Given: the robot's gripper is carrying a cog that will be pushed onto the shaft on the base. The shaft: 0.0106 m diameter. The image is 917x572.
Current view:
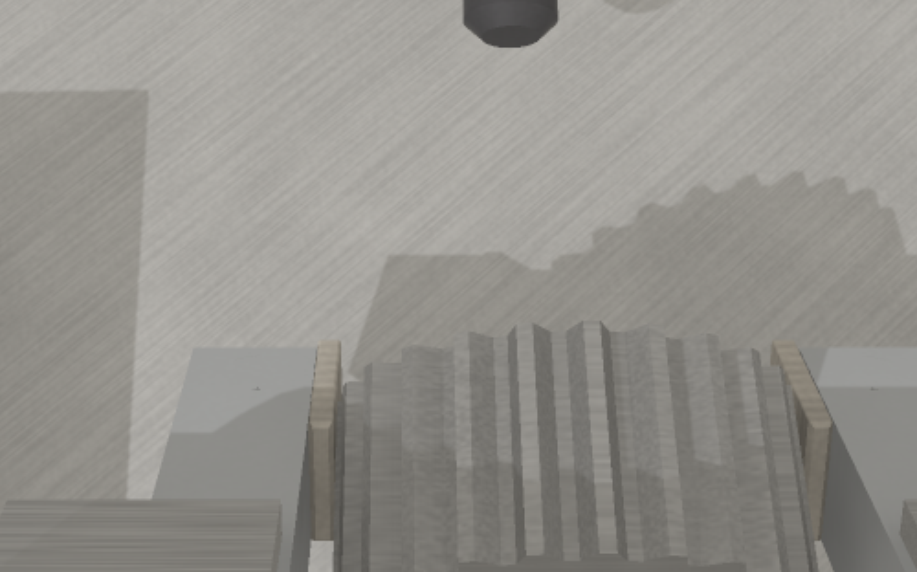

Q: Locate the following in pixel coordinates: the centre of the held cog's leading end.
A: [562, 406]
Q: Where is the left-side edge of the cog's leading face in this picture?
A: [362, 412]
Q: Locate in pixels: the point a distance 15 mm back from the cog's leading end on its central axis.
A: [571, 560]
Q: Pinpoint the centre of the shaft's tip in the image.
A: [511, 37]
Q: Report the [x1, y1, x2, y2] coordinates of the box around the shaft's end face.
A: [481, 25, 540, 47]
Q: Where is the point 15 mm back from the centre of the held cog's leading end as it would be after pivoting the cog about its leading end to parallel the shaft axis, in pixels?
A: [567, 564]
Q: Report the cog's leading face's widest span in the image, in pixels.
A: 404 px
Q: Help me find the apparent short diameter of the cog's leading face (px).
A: 134 px
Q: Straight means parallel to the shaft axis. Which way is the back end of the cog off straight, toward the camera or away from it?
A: Toward the camera, by 11°.
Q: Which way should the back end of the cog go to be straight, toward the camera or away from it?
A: Away from the camera, by 11°.
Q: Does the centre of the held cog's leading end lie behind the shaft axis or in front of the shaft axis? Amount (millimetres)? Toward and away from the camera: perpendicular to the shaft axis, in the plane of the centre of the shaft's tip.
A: behind, 0.6 mm
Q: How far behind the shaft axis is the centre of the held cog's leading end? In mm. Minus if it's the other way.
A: 0.6
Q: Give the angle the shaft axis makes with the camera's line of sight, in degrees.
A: 68 degrees
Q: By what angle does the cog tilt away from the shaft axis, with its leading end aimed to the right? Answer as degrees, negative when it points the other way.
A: -1
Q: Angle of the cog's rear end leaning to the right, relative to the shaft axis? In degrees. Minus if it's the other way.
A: 1
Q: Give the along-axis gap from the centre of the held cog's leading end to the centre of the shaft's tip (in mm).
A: 40.0 mm
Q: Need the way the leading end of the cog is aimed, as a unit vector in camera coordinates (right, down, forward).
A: [0.00, -0.83, 0.55]
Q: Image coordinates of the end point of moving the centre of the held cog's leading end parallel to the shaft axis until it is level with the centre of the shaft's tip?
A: [548, 38]
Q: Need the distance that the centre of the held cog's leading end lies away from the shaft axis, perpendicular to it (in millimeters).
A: 4.2 mm
